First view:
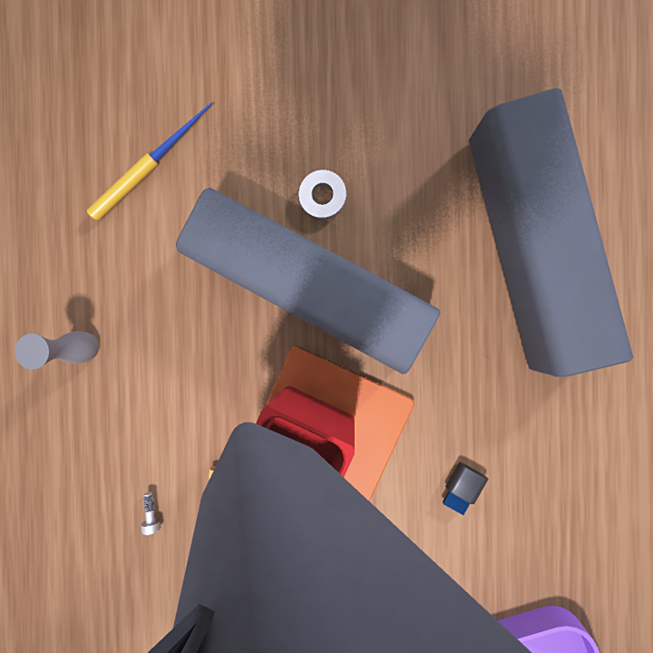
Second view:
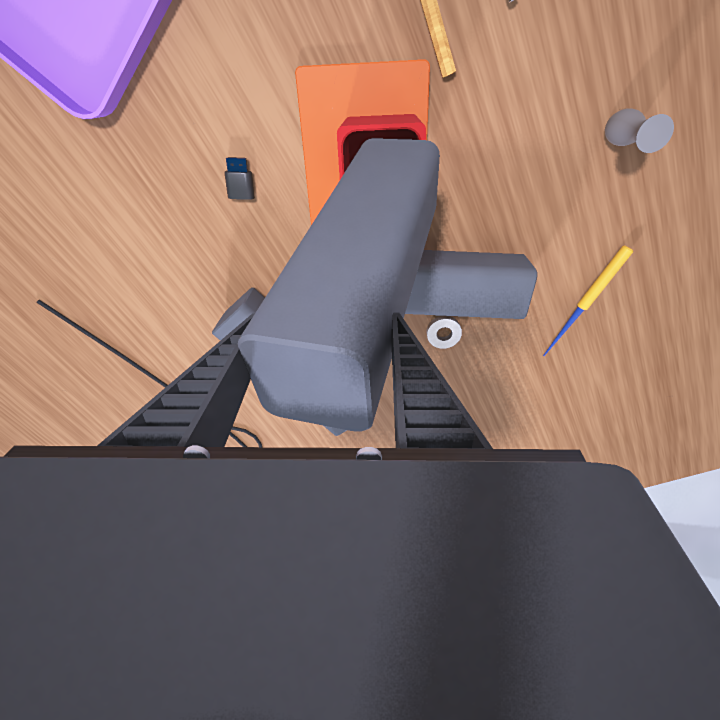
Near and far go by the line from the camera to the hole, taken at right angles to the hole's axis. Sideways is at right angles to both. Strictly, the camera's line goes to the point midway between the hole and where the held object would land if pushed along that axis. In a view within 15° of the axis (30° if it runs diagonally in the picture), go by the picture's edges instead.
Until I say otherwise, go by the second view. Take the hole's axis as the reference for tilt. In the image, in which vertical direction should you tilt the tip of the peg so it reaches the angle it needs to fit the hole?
Down
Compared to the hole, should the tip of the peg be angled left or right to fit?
Left.
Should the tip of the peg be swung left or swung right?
It should be swung left.
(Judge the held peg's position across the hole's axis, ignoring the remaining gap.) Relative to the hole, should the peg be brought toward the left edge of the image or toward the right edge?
It should be brought toward the left edge.
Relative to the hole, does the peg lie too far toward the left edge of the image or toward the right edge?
It lies too far toward the right edge.
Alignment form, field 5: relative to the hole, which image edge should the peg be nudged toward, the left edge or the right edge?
Left edge
